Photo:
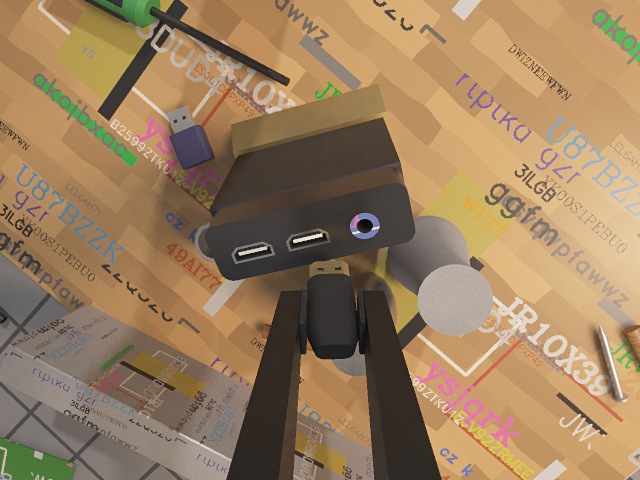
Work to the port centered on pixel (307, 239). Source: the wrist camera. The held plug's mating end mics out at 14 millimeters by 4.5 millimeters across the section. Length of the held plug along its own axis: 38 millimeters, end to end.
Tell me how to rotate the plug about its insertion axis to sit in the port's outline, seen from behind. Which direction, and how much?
Counterclockwise, 14 degrees
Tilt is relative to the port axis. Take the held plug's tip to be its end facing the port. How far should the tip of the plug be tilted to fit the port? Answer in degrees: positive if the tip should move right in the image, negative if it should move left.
+3°
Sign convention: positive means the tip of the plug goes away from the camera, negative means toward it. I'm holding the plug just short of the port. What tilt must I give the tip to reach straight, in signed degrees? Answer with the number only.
10
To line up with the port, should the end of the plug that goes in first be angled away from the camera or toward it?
away
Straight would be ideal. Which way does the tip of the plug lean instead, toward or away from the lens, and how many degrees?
Toward the lens, 10°
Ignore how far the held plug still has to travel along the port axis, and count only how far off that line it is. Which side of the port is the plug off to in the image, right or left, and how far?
Right, 8 mm
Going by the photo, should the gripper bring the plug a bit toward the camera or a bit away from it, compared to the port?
A bit toward the camera, 5 mm.
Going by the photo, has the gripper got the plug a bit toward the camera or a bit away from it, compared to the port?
A bit away from the camera, 5 mm.
